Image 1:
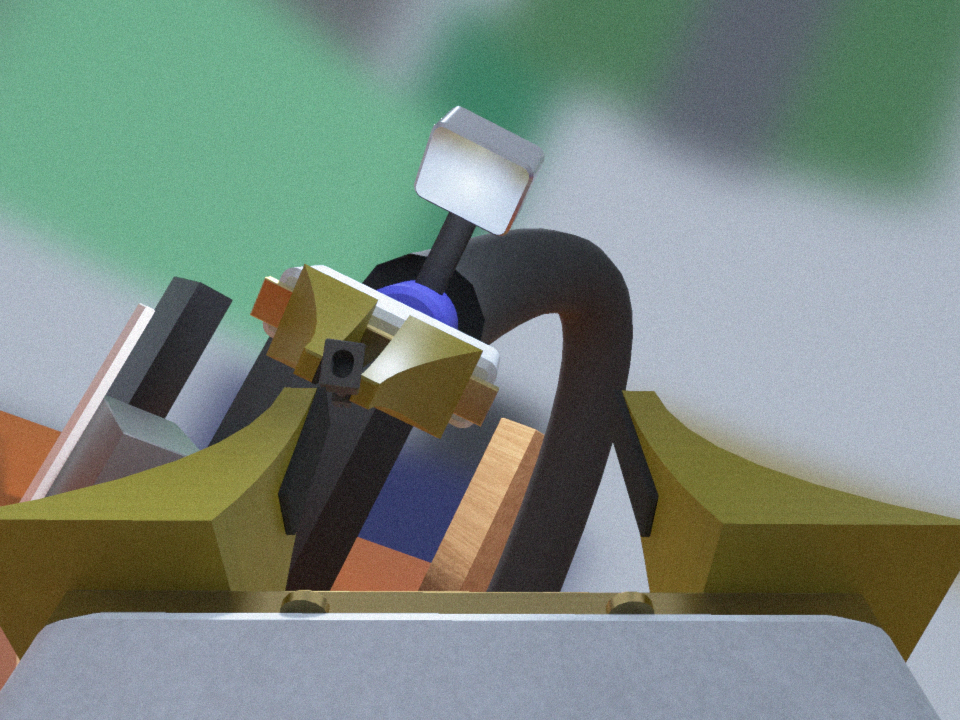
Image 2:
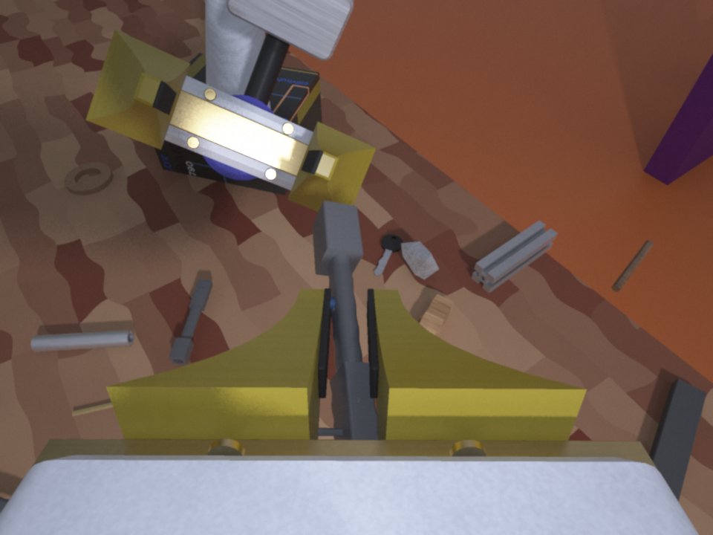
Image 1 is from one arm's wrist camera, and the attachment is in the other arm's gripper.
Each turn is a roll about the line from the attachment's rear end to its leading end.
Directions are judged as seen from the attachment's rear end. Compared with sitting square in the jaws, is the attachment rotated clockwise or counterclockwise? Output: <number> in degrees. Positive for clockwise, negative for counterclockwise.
+19
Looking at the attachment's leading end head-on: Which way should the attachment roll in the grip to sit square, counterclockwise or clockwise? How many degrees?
clockwise, 19°
